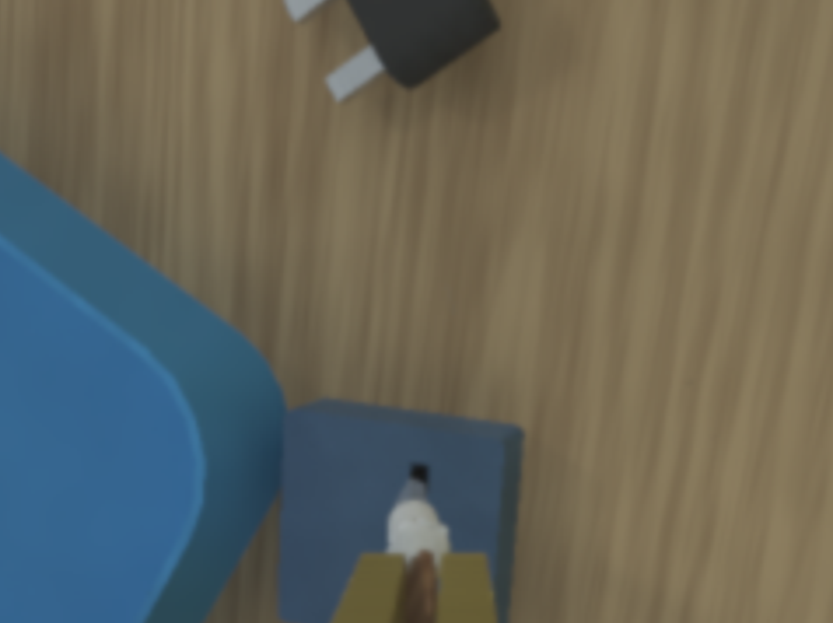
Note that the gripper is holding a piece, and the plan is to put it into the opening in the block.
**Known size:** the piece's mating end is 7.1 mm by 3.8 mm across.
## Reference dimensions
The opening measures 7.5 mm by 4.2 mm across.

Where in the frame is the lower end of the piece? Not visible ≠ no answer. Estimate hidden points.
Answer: (409, 493)

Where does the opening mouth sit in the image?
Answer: (419, 480)

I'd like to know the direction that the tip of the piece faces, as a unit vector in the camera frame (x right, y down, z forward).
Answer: [-0.11, -0.31, 0.94]

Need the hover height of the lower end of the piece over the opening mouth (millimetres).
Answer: 8.4 mm

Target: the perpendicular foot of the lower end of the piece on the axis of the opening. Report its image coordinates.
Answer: (405, 488)

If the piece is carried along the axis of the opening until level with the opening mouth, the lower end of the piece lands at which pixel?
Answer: (423, 484)

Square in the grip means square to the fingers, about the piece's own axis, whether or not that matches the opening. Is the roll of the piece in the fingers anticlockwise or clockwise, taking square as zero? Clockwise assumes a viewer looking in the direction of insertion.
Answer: Clockwise

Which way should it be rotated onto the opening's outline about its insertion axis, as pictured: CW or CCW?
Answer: CCW

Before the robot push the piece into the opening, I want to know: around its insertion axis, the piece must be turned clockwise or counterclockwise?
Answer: Counterclockwise

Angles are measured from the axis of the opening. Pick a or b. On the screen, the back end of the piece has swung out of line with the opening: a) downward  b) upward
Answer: a

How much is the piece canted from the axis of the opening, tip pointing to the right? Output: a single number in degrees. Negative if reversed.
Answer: -25

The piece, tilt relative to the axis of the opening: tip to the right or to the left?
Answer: Left
